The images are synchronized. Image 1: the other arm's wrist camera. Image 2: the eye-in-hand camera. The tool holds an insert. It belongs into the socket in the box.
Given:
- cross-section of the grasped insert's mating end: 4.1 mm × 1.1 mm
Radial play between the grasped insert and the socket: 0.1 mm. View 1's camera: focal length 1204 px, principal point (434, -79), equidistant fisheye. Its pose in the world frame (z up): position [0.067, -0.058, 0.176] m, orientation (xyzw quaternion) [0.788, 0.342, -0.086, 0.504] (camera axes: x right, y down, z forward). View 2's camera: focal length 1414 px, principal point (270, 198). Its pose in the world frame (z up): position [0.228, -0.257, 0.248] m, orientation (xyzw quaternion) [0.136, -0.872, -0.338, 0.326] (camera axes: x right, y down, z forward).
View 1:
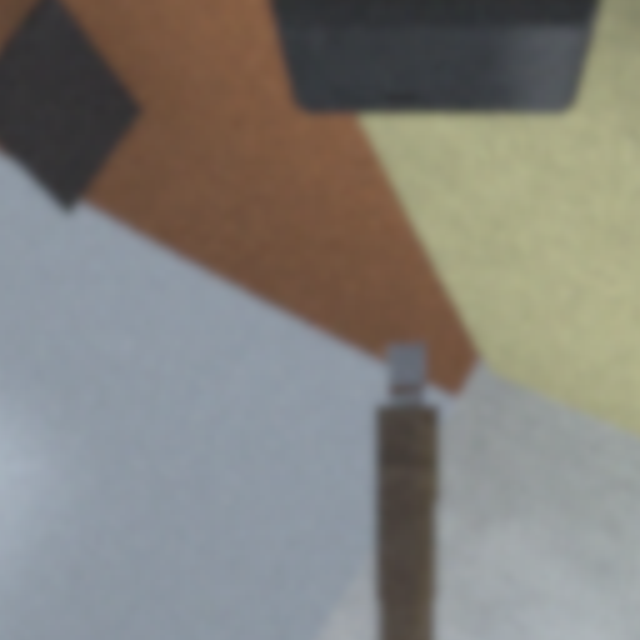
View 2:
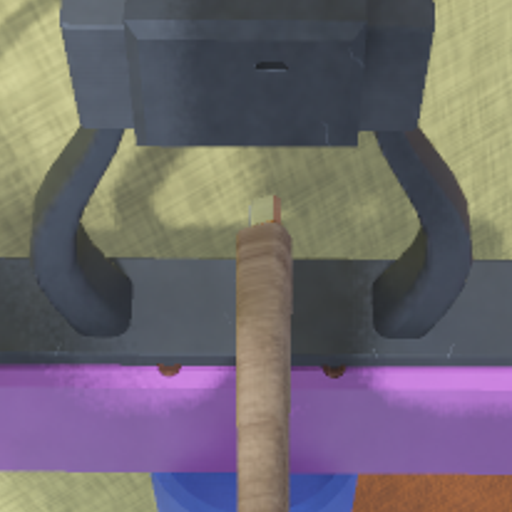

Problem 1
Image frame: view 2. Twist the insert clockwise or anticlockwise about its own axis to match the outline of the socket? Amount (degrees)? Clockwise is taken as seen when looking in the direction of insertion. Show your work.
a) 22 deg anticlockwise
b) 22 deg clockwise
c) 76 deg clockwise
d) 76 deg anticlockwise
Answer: Across its tip, its midline runs from (249, 204) to (279, 196)
Matched to the socket, that would run from (247, 200) to (280, 200)
So it's rolled about 22° anticlockwise
Answer: b

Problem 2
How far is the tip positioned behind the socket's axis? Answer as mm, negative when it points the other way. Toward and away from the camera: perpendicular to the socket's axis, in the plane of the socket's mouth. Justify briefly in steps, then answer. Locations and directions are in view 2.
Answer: View 2: tip at (264, 200), socket at (271, 65)
View 1: tip at (408, 345), socket at (402, 98)
Let g be the gap along the axis, d the offset away from view 2's camera, and s the offset to the right in view 2
s ≈ -0.8 mm
In view 2 it looks 16.2 mm out along the axis: 0.7 g + 0.71 d = 16.2
In view 1 it looks 25.4 mm out along the axis: 0.91 g - 0.41 d + 0.01 s = 25.4
Solving: g = 26.5 mm, d = -3.3 mm
Answer: -3.3

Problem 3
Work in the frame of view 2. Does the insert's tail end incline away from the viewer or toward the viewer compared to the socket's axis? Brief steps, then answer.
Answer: If it were straight, the insert would be seen about 50° from end-on
It's seen about 47° from end-on
Its tail end leans 50 - 47 = 3° toward the viewer, so its tip points away from the viewer
Answer: toward
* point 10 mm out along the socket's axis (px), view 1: (401, 185)
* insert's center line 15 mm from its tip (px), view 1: (407, 489)
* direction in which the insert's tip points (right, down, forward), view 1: [0.00, -0.87, 0.49]
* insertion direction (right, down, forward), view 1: [0.00, -0.84, 0.54]
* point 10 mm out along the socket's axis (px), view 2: (271, 120)
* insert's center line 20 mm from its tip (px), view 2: (263, 331)
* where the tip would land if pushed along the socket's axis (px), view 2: (265, 48)
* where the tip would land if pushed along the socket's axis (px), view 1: (410, 111)

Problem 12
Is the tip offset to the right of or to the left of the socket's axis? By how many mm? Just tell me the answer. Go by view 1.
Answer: right, 0.9 mm

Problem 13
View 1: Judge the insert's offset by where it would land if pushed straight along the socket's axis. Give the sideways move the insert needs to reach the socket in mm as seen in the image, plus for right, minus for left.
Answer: -0.9 mm

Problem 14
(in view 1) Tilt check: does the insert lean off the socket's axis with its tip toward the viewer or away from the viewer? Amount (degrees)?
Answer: toward, 3 deg

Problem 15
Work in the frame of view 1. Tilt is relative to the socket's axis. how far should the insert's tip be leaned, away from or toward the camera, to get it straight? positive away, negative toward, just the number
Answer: +3°
